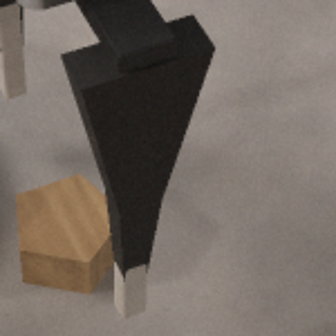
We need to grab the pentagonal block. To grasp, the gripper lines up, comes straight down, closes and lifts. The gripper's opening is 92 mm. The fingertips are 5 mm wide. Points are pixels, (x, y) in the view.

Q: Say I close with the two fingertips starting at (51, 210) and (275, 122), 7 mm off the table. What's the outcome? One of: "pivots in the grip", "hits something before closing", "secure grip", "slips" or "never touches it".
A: hits something before closing
